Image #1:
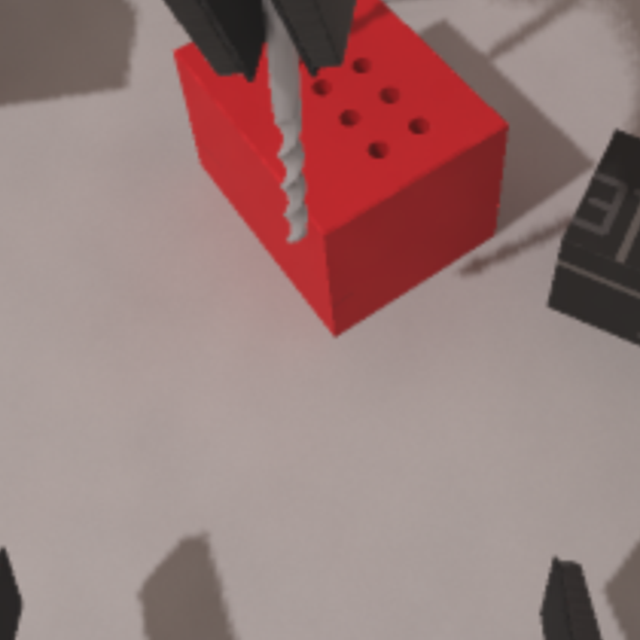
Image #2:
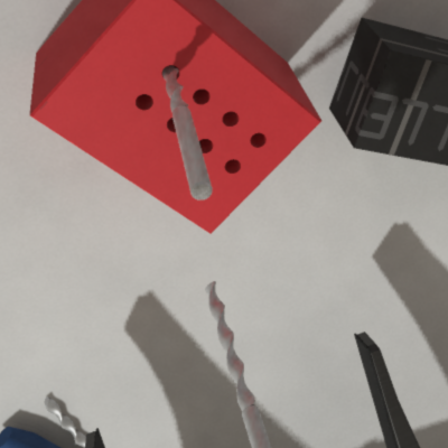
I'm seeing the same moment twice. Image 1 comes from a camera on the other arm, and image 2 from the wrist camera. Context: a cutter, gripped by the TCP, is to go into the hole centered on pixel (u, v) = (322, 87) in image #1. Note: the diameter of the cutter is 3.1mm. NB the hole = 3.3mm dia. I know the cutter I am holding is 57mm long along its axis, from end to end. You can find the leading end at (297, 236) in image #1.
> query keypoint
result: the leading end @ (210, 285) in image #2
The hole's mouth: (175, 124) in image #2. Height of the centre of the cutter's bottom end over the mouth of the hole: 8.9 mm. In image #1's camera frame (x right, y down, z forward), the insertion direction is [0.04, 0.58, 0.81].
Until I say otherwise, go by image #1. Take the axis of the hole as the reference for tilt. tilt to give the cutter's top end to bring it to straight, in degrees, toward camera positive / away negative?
-8°

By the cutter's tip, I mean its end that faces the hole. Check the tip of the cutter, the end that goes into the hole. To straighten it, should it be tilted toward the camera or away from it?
Toward the camera

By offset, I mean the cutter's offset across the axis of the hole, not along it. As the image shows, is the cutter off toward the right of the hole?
No

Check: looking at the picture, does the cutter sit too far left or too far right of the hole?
Too far left

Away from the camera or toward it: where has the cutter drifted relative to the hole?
Toward it

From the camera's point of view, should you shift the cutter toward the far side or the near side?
The far side

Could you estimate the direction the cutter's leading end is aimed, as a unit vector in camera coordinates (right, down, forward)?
[-0.01, 0.47, 0.88]

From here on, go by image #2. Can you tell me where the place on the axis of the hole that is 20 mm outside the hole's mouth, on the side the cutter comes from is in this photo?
(187, 176)

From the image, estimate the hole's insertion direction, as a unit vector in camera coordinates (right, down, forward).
[-0.27, -0.48, 0.83]

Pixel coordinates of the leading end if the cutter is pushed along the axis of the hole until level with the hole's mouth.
(204, 260)

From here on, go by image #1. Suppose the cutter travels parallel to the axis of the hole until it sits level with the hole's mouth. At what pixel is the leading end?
(302, 270)
